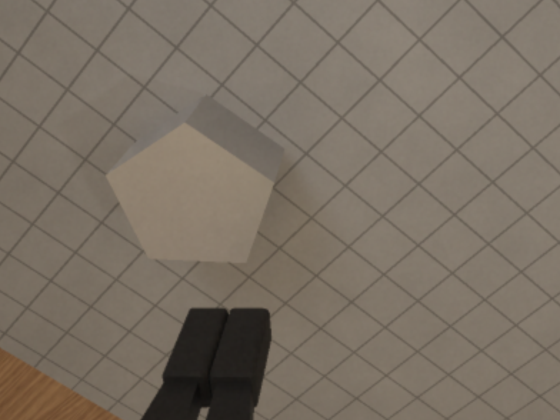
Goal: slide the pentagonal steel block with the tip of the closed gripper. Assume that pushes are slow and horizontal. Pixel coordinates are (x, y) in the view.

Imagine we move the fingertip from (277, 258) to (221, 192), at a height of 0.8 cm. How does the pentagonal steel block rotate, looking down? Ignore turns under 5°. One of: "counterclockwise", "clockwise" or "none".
none
